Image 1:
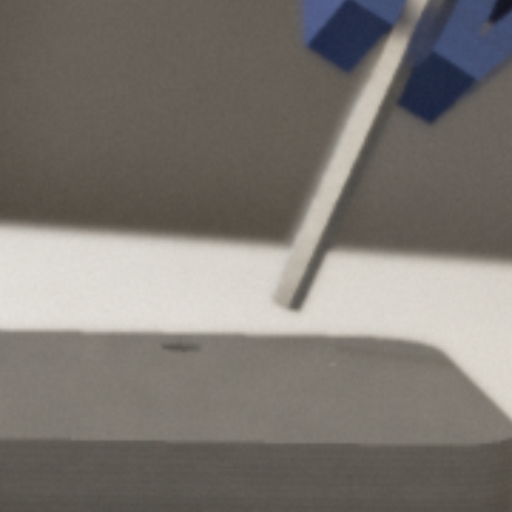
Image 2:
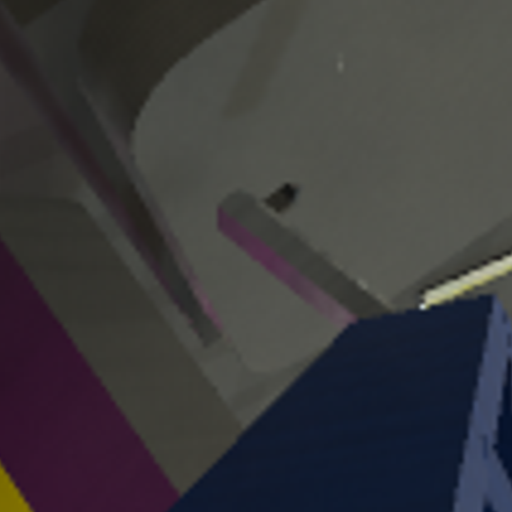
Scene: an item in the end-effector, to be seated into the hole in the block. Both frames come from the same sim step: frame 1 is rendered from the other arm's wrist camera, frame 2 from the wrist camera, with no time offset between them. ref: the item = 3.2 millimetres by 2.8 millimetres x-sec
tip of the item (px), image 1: (284, 305)
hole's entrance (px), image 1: (182, 346)
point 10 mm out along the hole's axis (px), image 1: (185, 225)
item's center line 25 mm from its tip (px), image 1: (410, 27)
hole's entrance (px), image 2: (278, 203)
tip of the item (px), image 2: (233, 210)
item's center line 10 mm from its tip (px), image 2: (327, 285)
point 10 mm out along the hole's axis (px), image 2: (361, 312)
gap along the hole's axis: 3 mm
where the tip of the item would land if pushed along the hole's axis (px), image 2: (208, 176)
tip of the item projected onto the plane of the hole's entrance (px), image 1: (283, 340)
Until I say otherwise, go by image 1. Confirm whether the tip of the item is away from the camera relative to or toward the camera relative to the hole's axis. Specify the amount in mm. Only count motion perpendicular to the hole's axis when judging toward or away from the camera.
away, 5 mm
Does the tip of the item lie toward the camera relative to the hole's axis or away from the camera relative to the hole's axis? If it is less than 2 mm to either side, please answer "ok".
away
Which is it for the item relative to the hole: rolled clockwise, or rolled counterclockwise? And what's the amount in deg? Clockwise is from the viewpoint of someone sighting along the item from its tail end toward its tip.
clockwise, 1 degree
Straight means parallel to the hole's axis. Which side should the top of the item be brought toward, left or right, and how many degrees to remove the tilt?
Left, 21°
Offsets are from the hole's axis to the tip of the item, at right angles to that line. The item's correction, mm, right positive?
-9 mm
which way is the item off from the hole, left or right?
right
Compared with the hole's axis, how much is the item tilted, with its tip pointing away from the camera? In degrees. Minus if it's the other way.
+7
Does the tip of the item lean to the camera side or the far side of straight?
It leans to the far side, by 7°.
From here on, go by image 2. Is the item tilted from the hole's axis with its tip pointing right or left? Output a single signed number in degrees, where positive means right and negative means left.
-10
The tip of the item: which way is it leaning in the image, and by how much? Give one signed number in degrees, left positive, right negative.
10°
